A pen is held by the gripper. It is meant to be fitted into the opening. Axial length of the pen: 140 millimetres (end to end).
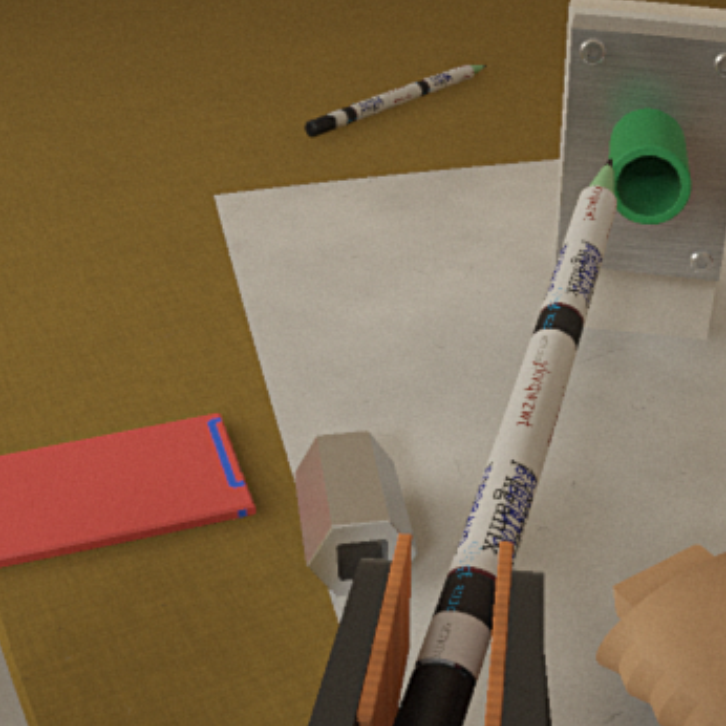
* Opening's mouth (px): (649, 186)
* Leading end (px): (610, 159)
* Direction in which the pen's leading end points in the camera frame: [0.28, -0.61, 0.74]
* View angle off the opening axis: 21 degrees
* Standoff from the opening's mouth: 6.6 mm
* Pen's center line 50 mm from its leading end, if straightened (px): (603, 261)
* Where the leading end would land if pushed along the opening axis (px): (611, 149)

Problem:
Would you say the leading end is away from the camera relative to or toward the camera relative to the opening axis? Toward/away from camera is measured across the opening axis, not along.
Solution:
Toward

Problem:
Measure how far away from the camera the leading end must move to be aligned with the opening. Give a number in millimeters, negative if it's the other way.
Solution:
8.4

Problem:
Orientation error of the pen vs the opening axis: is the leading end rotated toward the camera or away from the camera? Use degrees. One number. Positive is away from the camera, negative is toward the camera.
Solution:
-9

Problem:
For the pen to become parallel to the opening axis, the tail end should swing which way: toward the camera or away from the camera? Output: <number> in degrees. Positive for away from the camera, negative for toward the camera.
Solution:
-9

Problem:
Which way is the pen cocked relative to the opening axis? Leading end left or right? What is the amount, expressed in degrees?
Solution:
Right, 7 degrees

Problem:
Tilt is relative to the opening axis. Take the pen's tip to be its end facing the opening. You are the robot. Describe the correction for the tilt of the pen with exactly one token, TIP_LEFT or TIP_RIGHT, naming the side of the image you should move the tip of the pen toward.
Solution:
TIP_LEFT
